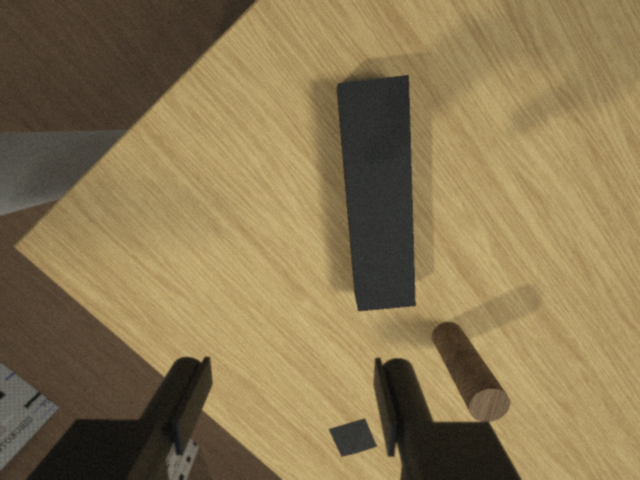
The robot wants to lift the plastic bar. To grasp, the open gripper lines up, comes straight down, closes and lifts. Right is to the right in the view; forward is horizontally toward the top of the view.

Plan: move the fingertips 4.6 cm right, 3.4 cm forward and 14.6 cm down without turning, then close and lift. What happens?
It's held firmly, and lifts cleanly.

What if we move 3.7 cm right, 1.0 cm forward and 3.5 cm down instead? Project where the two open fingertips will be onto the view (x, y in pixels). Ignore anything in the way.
[314, 300] and [446, 301]

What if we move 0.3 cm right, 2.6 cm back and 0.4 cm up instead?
[223, 432] and [380, 433]
